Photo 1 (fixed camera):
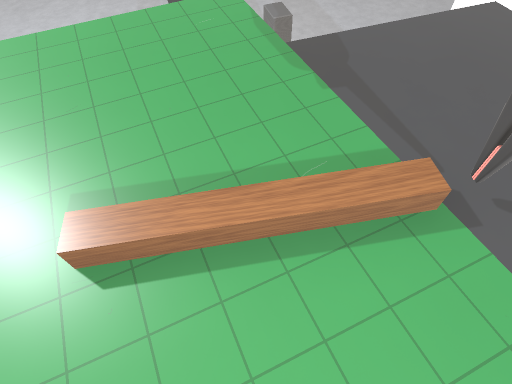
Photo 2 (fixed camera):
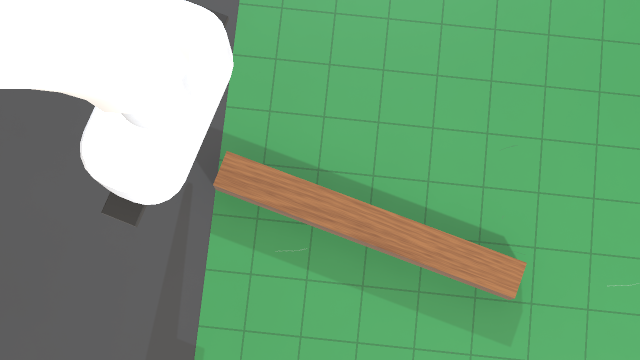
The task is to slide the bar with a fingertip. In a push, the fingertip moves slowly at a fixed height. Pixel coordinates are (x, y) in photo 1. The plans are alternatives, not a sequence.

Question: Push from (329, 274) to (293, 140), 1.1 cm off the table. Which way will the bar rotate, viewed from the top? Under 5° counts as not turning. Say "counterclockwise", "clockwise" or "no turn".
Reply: counterclockwise

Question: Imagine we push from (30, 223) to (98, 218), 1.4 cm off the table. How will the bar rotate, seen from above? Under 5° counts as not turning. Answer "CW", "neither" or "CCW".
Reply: neither

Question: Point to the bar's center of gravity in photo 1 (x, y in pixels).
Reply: (260, 210)

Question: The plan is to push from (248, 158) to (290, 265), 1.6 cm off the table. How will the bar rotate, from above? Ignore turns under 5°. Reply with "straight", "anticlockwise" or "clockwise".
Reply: clockwise

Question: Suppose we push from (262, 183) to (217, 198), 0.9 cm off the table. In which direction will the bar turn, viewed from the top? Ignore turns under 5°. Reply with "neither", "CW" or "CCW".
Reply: neither

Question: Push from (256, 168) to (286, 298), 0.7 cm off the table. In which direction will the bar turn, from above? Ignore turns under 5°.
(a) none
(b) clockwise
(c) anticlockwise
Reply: b

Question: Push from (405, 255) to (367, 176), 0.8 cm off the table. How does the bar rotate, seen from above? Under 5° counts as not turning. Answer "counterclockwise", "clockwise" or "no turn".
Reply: counterclockwise

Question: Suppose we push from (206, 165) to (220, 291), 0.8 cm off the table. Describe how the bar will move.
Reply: It slides, and turns counterclockwise by about 30° (seen from above).

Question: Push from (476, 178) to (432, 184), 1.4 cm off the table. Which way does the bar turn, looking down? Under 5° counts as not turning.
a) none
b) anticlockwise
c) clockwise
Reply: a

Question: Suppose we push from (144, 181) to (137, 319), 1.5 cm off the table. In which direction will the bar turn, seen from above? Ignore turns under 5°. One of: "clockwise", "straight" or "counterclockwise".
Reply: counterclockwise

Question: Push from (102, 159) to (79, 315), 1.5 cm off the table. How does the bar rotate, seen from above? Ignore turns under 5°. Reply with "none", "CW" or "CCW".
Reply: CCW

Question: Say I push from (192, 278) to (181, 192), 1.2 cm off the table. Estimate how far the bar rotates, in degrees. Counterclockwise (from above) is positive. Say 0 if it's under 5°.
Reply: -19

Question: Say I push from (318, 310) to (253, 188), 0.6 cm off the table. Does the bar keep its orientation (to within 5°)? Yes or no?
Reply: No
